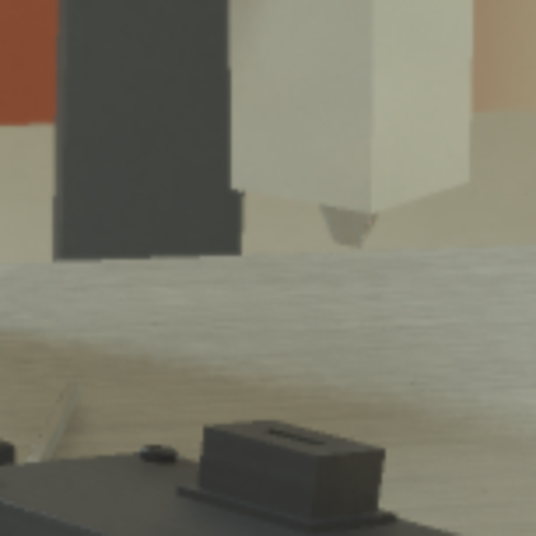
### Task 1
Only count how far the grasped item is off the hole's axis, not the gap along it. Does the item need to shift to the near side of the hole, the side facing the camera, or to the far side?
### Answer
far
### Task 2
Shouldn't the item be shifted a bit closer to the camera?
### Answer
No
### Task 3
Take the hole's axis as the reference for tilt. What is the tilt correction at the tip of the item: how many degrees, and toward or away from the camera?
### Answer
9.0° toward the camera
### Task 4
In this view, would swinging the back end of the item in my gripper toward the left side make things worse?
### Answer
Yes
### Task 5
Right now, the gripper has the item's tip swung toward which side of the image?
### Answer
Right
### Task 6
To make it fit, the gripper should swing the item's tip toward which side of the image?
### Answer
Left
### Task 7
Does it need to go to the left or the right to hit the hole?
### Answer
left
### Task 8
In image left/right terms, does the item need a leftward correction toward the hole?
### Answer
Yes
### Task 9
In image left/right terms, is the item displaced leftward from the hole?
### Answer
No
